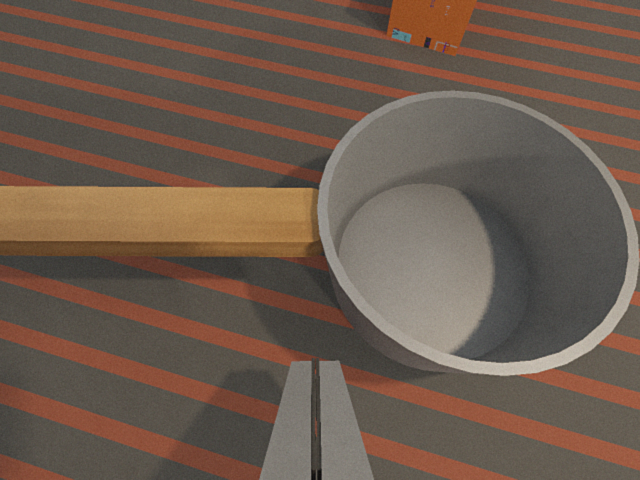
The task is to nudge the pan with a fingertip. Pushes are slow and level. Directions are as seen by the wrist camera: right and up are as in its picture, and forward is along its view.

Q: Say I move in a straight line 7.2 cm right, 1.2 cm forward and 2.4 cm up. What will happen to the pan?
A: It slides, and turns counterclockwise by about 40° (seen from above).

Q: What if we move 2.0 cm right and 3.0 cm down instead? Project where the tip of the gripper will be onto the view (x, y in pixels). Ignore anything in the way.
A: (375, 463)

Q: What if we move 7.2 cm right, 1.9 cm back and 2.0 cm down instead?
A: (561, 466)

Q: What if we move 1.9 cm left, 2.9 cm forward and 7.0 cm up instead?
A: (269, 181)

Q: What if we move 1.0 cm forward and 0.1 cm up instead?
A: (315, 362)

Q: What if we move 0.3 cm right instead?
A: (323, 375)
